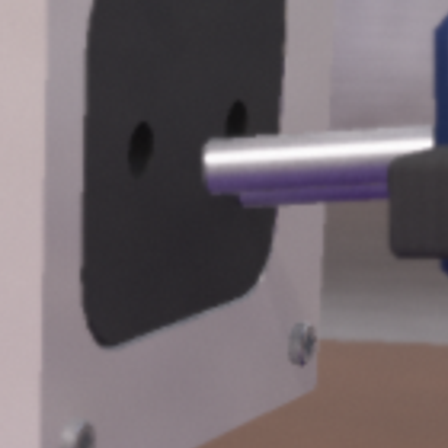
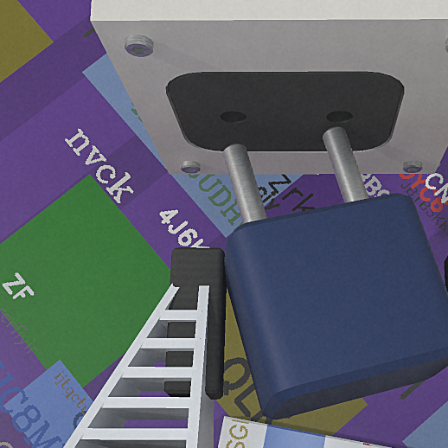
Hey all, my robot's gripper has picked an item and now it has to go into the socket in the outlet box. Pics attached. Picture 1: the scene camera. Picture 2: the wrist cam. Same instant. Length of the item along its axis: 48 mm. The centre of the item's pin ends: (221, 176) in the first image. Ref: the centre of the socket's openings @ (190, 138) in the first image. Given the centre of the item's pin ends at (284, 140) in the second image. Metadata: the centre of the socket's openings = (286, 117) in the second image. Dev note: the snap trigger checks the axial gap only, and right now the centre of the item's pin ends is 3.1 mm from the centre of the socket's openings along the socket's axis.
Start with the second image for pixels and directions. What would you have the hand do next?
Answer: Tilt the item's rear end 16° left and 7° away from the camera, pivoting on its leading end. Turn it 11° counterclockwise, as seen from its rear end. Shift the item 2.8 mm toward the camera. Then push it straight in.
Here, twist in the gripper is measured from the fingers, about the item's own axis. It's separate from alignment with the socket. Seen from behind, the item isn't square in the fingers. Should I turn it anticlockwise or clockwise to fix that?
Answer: anticlockwise
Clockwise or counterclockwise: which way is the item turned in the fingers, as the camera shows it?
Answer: clockwise
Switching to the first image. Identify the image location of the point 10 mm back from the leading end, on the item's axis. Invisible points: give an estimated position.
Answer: (340, 168)
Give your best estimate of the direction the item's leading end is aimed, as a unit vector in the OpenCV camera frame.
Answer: [-0.97, 0.02, 0.24]
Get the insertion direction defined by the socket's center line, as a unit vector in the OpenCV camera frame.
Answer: [-0.87, -0.15, 0.47]
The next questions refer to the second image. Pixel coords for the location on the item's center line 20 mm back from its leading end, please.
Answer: (315, 238)
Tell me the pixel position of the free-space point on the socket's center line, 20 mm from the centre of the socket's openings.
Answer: (285, 224)
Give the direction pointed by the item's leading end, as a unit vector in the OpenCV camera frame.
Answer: [-0.28, -0.92, 0.28]
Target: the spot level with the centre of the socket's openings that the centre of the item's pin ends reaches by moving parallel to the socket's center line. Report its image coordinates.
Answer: (284, 124)
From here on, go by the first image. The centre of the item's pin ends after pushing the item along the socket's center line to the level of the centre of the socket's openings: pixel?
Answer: (187, 173)
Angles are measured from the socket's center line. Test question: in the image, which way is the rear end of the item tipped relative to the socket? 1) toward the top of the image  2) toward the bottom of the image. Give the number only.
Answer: 1
